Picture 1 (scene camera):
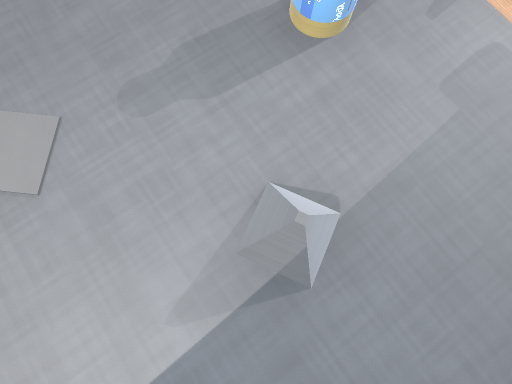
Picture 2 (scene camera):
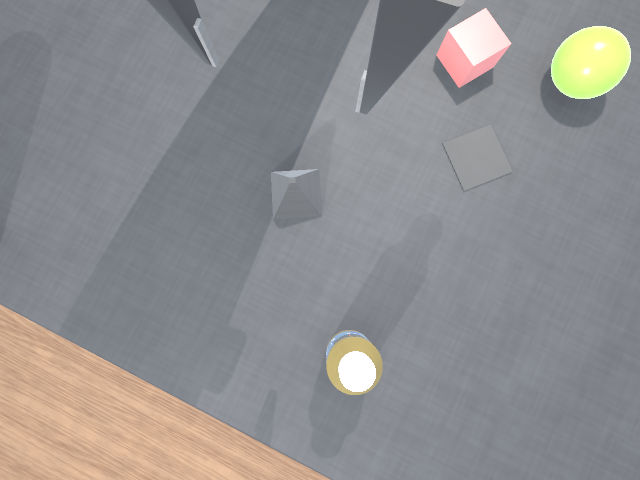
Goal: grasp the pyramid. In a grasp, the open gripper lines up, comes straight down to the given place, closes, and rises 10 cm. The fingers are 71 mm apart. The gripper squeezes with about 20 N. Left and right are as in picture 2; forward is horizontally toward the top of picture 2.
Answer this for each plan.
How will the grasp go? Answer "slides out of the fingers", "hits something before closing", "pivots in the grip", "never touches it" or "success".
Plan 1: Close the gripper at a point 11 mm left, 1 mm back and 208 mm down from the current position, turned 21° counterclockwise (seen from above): success
